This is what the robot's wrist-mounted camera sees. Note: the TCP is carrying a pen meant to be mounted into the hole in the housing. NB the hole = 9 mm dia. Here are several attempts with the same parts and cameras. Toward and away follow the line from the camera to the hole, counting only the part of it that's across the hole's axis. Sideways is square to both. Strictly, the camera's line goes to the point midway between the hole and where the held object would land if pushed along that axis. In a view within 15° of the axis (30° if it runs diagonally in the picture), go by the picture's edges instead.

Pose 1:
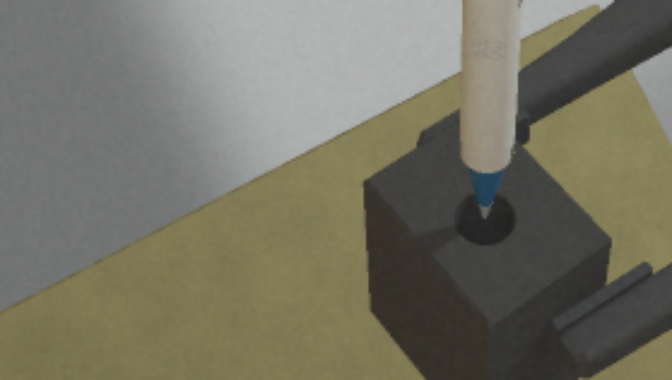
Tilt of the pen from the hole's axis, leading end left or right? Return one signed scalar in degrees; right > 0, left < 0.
0
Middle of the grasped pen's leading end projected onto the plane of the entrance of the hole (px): (484, 217)

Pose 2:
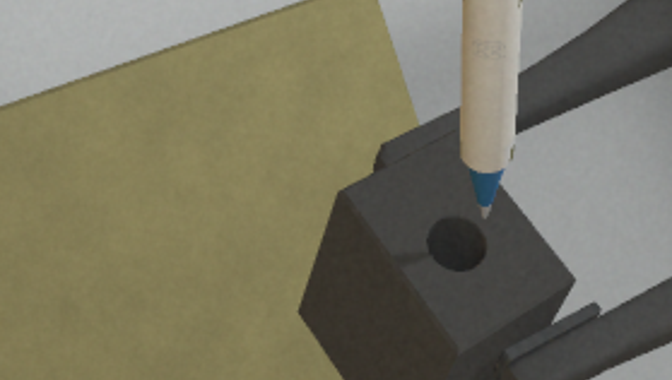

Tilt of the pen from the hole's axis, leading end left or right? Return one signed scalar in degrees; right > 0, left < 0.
12
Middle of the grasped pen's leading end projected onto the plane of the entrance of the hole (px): (474, 238)

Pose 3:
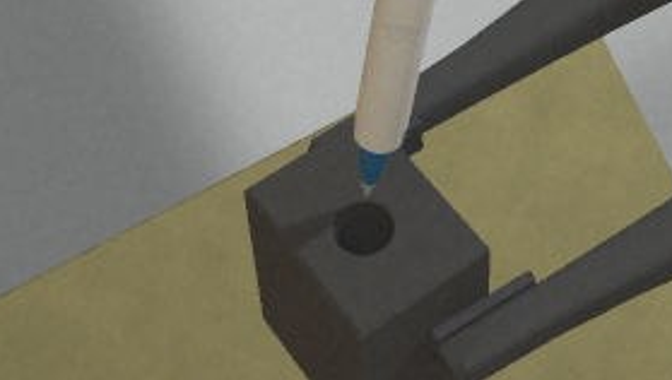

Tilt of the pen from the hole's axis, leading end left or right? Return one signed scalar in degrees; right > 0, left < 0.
-8
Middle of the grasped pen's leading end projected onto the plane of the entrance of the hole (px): (366, 200)

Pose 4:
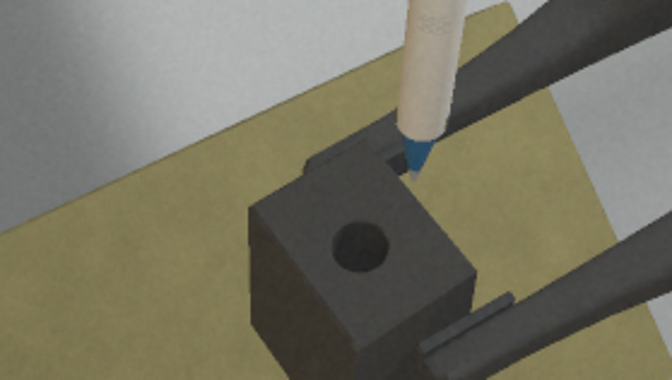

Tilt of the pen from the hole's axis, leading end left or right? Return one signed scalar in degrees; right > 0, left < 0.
-1
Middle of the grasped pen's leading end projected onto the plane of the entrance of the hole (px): (406, 245)

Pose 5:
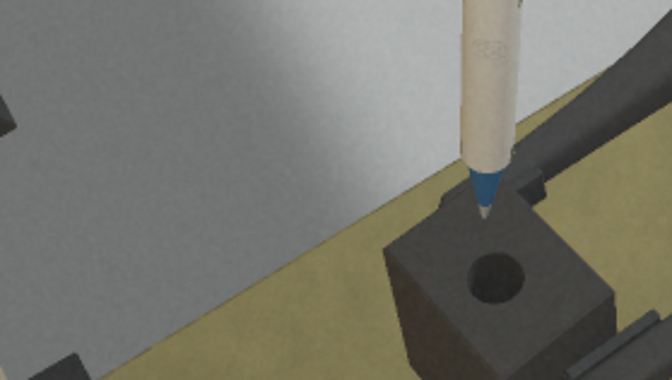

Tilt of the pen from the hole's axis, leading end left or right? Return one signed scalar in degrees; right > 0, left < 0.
-6
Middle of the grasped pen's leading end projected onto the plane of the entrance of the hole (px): (495, 291)

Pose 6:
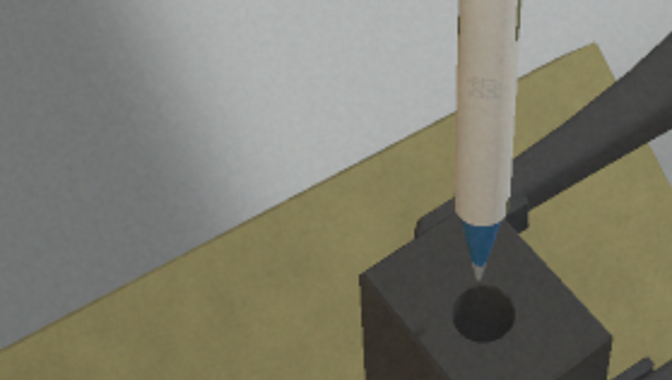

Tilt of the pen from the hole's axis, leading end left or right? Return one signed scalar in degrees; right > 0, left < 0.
0
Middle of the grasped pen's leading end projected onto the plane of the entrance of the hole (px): (477, 305)
